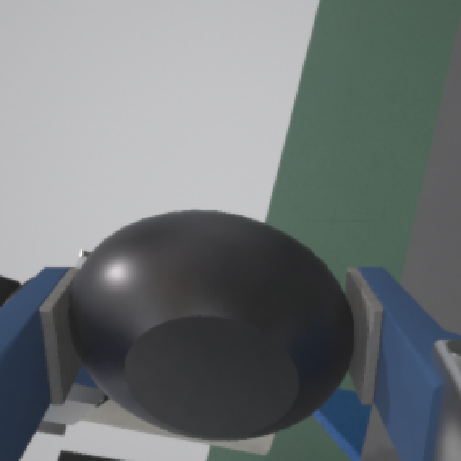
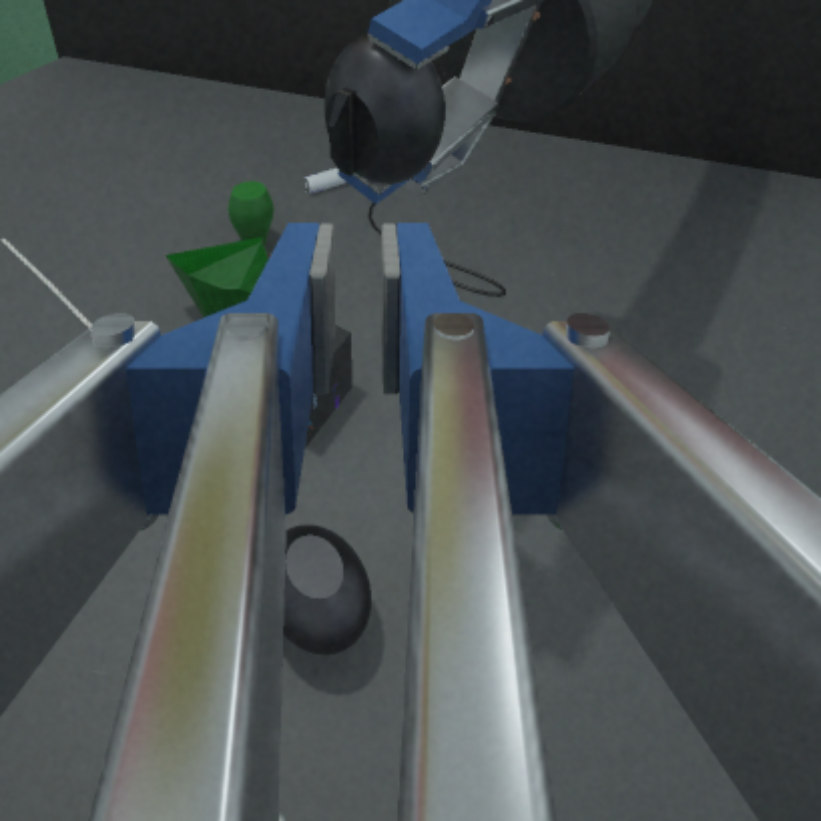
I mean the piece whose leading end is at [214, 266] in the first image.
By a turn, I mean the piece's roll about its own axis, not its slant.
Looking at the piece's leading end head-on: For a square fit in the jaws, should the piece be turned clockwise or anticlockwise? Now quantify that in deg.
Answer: 14.9° clockwise
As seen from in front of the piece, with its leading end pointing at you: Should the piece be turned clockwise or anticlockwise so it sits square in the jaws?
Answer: Clockwise
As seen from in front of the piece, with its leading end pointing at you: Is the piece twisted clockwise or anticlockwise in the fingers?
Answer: Anticlockwise
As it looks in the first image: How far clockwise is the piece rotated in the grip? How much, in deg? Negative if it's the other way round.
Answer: 14.9
